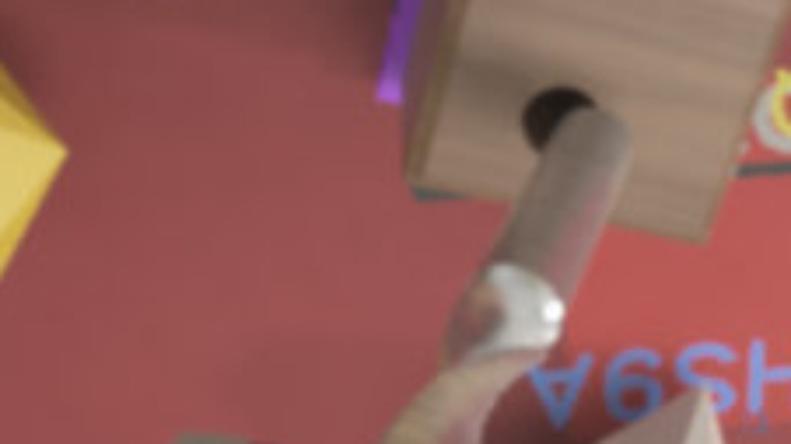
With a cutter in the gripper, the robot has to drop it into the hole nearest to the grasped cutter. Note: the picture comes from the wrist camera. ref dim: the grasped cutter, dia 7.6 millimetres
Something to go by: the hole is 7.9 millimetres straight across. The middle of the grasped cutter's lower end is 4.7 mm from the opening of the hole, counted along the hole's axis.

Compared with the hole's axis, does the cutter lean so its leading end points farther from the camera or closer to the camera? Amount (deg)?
Farther, 8 degrees
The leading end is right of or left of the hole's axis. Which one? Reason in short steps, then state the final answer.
Leading end at (595, 142), hole at (561, 123)
Gap along the axis ≈ 4.7 mm
Pushed straight in, it lands at (589, 122)
Its miss has a component of 27.3 px right
Scale that way ≈ 10.28 px/mm
Offset = 27.3 / 10.28 = 2.7 mm
Answer: Right
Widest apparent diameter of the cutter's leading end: 65 px
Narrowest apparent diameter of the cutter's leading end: 58 px
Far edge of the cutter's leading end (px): (601, 172)
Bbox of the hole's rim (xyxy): [520, 86, 601, 159]
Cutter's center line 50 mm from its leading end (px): (453, 425)
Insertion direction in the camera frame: [0.04, -0.60, 0.80]
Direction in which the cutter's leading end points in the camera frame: [0.34, -0.54, 0.77]
